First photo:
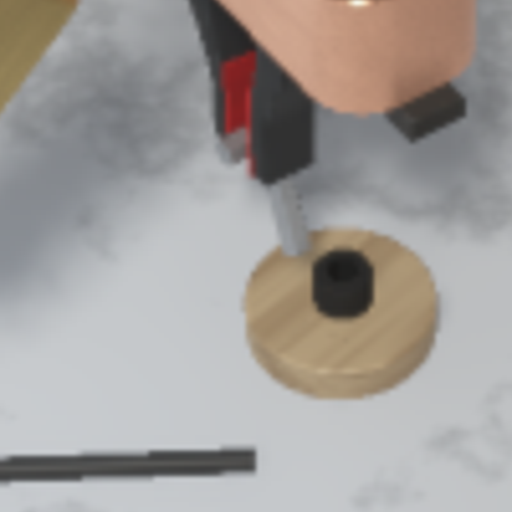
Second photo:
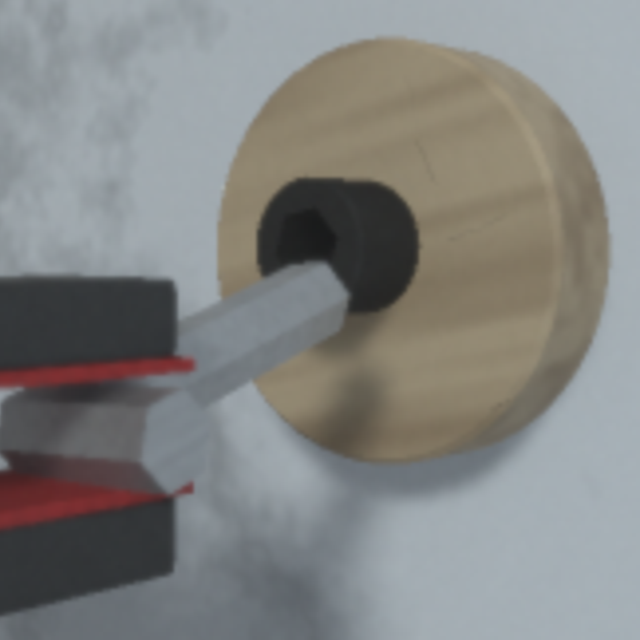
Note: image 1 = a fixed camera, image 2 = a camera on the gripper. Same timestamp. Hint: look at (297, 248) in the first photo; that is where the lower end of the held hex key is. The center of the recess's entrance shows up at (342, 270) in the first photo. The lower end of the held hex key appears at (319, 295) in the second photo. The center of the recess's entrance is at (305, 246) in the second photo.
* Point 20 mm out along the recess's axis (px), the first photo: (341, 207)
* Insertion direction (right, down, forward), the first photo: [0.01, 0.66, 0.75]
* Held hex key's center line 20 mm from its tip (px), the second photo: (166, 377)
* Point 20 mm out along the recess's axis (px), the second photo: (154, 245)
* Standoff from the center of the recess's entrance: 8.8 mm
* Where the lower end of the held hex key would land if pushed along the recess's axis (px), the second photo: (381, 293)
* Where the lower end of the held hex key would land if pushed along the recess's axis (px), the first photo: (298, 275)
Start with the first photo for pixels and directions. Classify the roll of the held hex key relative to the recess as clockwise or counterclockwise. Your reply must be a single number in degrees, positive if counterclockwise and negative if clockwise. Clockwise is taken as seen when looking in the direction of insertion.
-10
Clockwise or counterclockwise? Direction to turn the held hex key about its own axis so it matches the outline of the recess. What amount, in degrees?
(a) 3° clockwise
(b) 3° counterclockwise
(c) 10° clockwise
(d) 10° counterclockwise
d
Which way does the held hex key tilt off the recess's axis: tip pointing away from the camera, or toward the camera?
Toward
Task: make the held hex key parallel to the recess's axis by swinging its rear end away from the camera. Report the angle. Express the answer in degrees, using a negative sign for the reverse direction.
-13
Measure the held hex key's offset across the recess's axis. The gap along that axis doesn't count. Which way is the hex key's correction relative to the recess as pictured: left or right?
Right
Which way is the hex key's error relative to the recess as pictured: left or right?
Left
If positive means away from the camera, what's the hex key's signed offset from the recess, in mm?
-1.3 mm
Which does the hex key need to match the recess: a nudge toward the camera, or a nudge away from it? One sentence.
It needs a nudge away from the camera.
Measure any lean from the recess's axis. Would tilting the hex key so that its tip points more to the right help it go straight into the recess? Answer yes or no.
no
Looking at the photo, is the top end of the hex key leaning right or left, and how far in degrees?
Left, 11°
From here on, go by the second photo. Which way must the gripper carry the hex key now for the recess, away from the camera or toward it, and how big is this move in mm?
Away from the camera, 8.7 mm.
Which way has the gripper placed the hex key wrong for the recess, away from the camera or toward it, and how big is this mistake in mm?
Toward the camera, 8.7 mm.
